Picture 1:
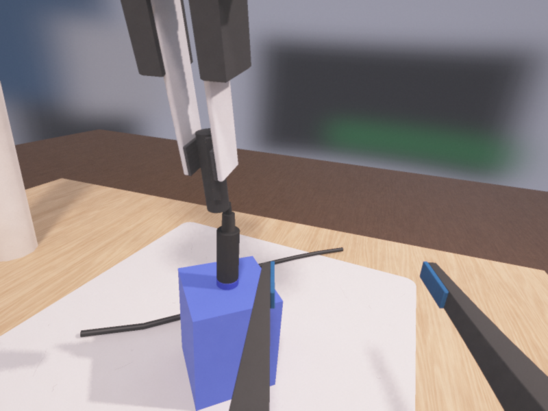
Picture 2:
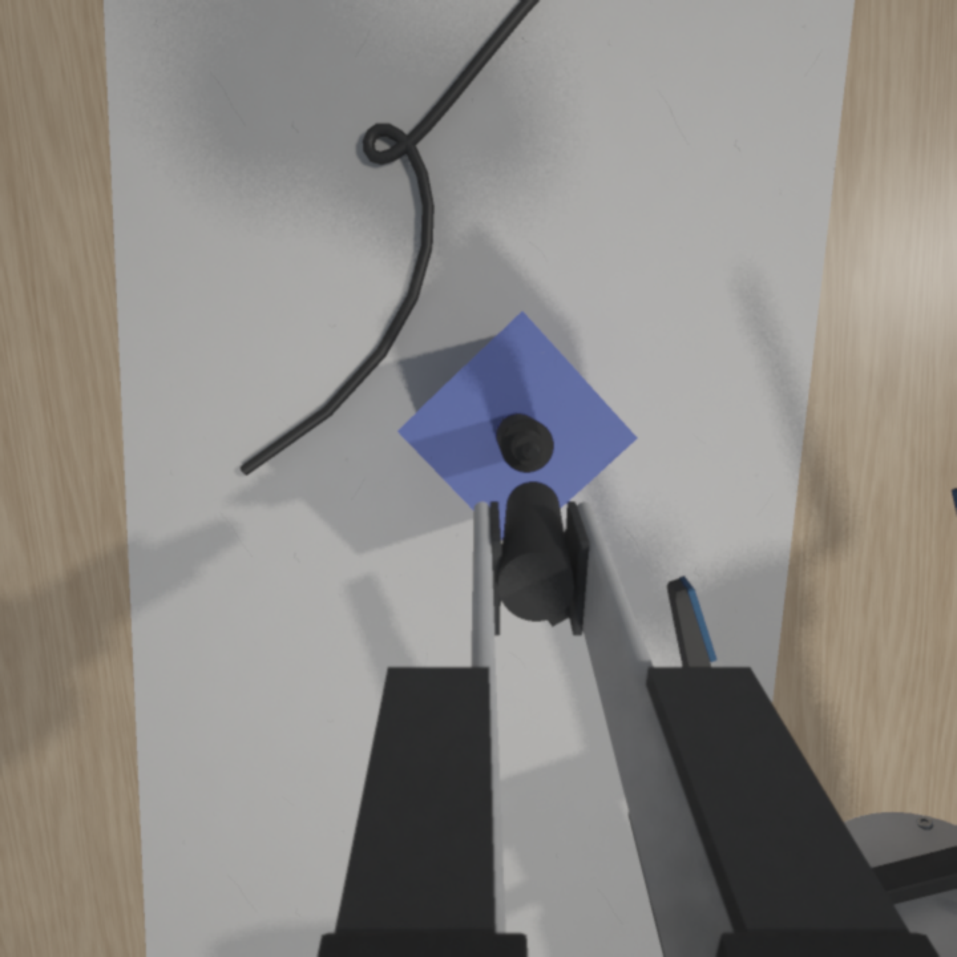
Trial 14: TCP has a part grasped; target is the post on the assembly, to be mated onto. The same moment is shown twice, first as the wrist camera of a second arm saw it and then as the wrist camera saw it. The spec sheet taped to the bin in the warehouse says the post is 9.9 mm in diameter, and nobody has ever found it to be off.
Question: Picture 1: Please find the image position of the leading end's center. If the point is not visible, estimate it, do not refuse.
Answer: (218, 208)
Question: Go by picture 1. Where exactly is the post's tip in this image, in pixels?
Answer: (228, 202)
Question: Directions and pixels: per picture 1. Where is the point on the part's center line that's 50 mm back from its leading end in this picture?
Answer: (207, 131)
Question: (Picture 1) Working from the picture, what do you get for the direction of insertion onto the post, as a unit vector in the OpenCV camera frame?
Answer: [-0.06, 0.92, 0.38]
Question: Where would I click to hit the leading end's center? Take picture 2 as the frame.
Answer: (532, 506)
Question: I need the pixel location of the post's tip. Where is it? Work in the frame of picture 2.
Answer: (533, 453)
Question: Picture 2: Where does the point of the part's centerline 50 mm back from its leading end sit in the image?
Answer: (535, 587)
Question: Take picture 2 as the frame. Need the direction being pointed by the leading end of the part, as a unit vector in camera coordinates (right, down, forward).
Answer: [0.07, -0.27, 0.96]
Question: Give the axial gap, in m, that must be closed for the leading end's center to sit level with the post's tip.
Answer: 0.0011 m
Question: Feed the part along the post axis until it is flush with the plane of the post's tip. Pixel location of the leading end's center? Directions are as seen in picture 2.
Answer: (532, 505)
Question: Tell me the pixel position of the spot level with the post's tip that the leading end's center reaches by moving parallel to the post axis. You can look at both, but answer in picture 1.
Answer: (218, 209)
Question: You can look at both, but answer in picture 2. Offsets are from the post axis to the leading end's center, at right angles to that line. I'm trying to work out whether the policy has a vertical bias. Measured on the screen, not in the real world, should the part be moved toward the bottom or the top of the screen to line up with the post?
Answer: Top
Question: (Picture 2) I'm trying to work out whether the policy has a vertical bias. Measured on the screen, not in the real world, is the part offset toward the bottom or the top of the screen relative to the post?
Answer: Bottom
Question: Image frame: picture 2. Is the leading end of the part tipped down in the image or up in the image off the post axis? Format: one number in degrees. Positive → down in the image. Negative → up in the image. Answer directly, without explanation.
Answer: -7
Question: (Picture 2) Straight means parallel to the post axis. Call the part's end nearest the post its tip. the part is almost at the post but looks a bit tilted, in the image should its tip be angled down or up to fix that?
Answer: its tip should be angled down.
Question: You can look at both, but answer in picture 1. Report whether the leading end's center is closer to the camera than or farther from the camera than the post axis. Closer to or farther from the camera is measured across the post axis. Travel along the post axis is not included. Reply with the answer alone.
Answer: Closer
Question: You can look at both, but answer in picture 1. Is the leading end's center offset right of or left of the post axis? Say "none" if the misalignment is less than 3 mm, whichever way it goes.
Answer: Left
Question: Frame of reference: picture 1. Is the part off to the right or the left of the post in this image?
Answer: The left
